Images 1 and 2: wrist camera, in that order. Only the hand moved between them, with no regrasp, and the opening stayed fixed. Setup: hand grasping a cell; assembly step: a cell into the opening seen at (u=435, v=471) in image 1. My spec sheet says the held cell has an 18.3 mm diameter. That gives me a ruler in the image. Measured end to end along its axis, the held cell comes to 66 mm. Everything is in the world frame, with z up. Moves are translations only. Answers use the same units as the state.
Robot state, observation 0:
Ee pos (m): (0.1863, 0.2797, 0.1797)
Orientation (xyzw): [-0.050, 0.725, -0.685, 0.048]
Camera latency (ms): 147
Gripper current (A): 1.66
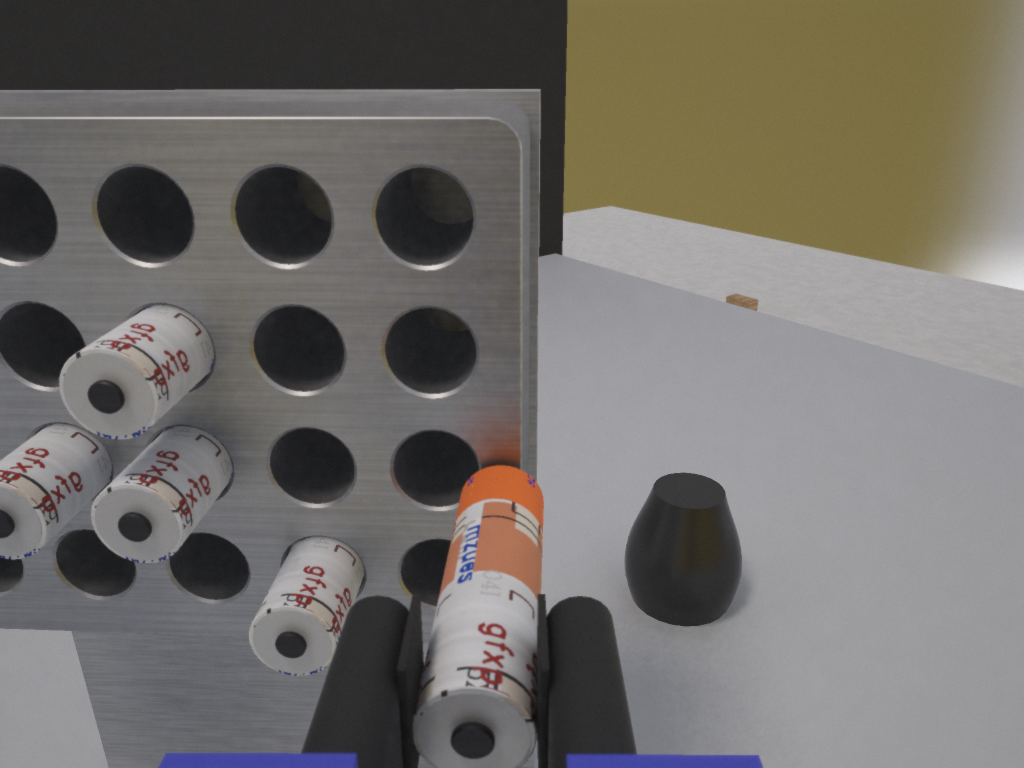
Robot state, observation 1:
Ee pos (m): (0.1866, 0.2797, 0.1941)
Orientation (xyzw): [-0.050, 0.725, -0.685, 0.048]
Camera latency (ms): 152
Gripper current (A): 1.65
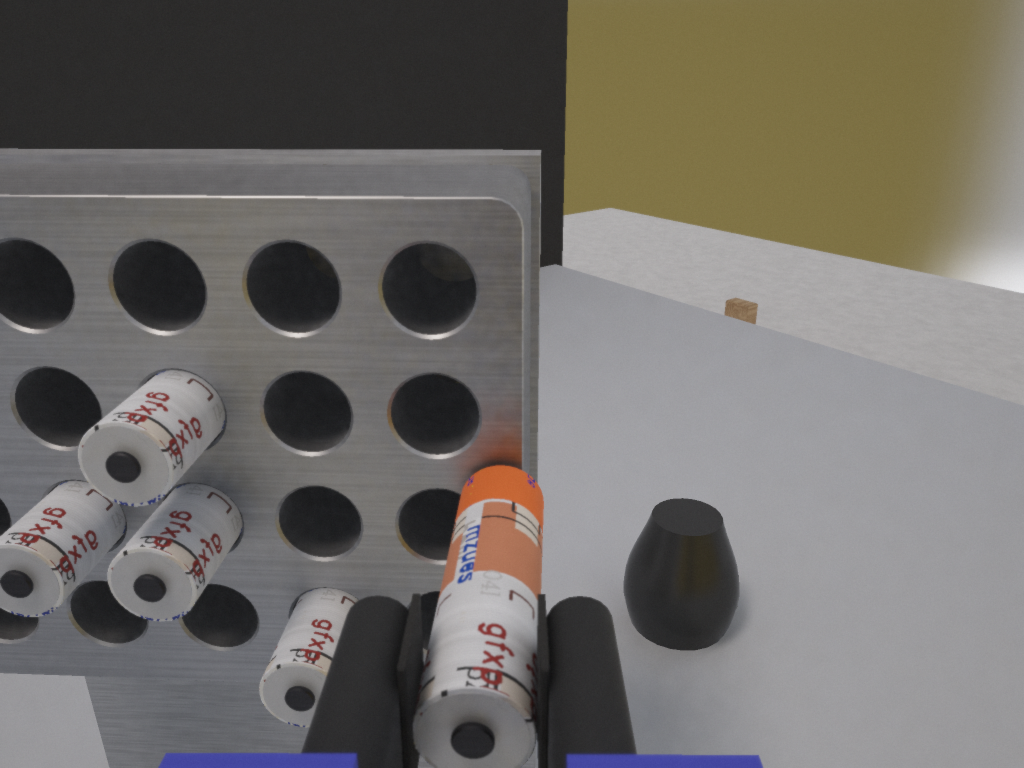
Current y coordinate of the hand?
0.2797 m

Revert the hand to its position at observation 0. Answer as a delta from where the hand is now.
(-0.0003, 0.0000, -0.0144)

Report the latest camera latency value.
152 ms
